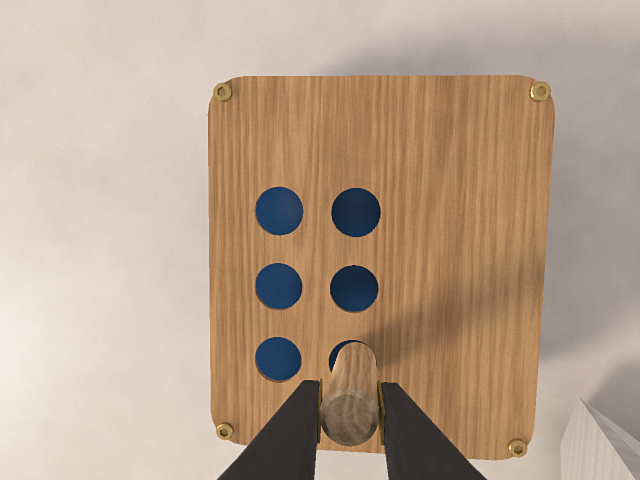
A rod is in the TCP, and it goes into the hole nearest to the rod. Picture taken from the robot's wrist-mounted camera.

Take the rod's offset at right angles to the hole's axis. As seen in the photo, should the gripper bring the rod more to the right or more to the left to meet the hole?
It should bring it more to the left.
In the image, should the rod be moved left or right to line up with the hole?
Left
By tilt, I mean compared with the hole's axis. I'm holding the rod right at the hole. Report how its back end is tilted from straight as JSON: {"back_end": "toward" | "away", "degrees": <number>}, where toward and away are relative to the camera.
{"back_end": "toward", "degrees": 8.0}
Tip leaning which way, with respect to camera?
Away from the camera.
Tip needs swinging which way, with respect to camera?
Toward the camera.
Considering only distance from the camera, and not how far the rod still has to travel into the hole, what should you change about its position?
Move it farther from the camera
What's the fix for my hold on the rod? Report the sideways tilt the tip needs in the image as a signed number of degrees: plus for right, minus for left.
-1.7°
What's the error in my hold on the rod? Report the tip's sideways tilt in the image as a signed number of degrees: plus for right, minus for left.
1.7°
